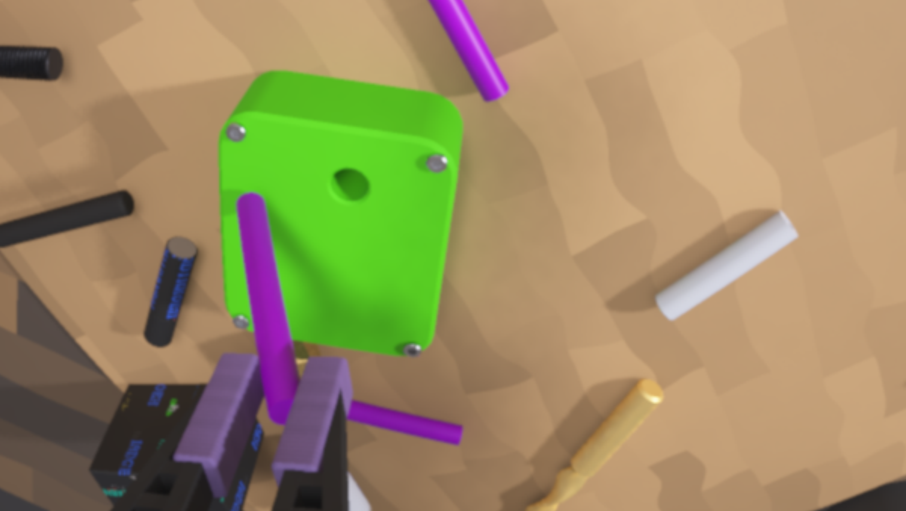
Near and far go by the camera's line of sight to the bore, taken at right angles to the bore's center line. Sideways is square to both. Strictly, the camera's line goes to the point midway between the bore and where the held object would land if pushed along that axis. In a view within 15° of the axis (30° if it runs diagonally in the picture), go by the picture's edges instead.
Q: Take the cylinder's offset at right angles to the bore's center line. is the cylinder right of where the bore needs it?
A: no
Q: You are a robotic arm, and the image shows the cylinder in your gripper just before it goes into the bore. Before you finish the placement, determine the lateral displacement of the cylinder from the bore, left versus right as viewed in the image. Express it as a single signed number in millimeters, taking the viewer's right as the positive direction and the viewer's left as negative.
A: -21.6 mm
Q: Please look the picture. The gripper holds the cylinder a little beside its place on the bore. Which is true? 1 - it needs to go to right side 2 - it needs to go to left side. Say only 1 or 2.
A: 1
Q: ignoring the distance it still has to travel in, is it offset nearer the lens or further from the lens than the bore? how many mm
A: further from the lens, 15.4 mm
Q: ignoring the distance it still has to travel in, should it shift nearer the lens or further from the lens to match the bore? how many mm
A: nearer the lens, 15.4 mm
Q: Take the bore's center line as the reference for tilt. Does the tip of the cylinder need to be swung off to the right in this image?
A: Yes.
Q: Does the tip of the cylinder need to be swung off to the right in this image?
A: Yes.
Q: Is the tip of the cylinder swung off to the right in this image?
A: No.
